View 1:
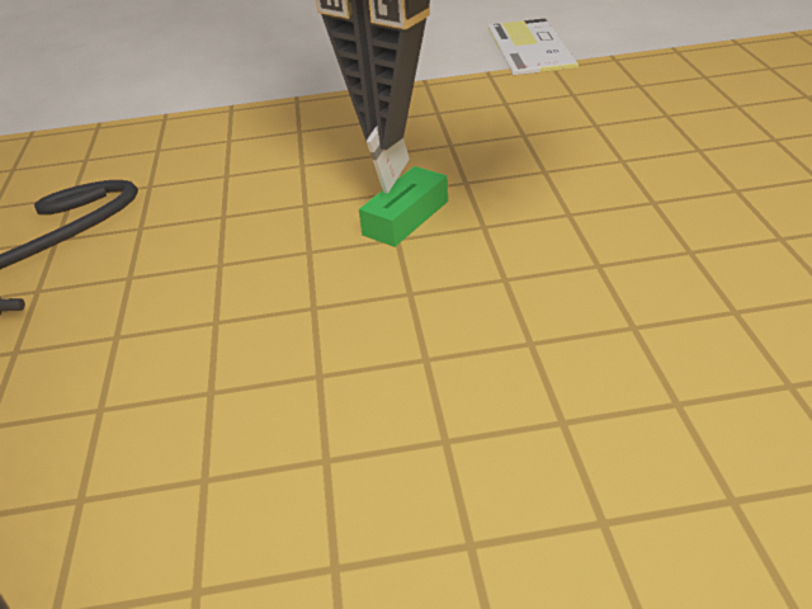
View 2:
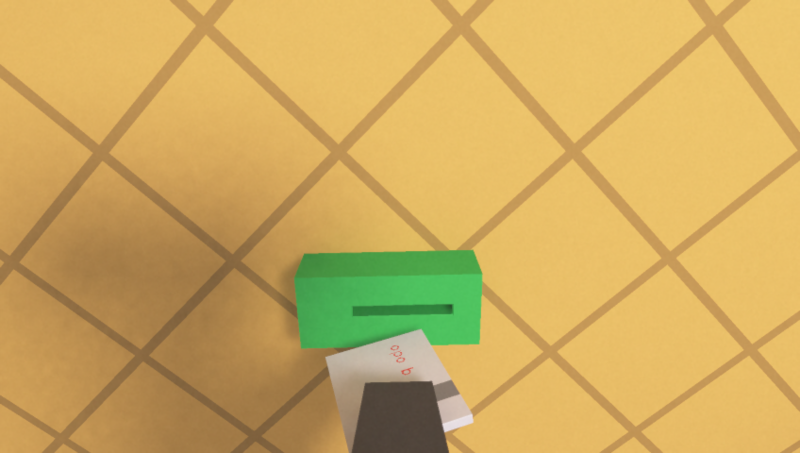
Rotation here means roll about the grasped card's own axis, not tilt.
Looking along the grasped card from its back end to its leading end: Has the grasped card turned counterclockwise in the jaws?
yes

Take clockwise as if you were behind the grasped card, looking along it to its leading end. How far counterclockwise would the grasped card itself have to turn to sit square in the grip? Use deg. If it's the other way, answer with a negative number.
-8

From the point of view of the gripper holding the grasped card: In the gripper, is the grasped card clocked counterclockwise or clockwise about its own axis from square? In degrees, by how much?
8 deg counterclockwise

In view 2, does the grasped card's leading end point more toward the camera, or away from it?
away
